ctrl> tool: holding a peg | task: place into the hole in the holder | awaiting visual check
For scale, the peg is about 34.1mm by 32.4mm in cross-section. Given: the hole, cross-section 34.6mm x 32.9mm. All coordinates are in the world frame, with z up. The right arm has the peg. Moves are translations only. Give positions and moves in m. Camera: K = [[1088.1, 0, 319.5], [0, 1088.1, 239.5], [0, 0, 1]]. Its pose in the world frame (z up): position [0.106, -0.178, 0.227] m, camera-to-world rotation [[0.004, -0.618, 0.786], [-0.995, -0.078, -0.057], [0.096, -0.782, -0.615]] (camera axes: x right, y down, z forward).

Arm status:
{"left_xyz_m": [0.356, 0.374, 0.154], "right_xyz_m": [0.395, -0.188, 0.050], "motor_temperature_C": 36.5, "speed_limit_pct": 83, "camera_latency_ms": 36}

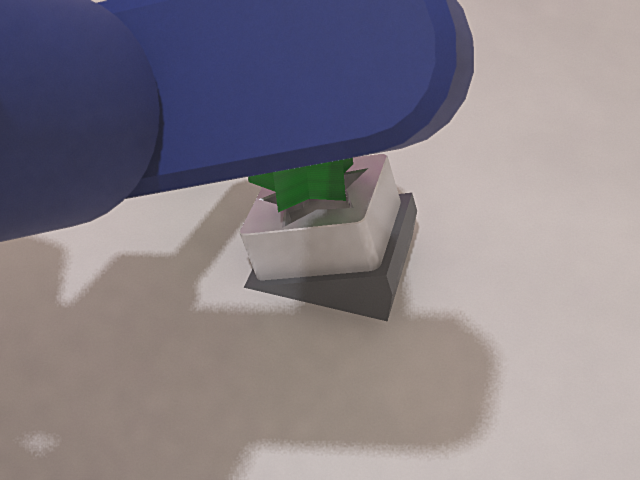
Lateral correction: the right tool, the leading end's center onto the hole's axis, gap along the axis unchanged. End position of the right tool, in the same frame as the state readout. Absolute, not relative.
[0.396, -0.190, 0.051]
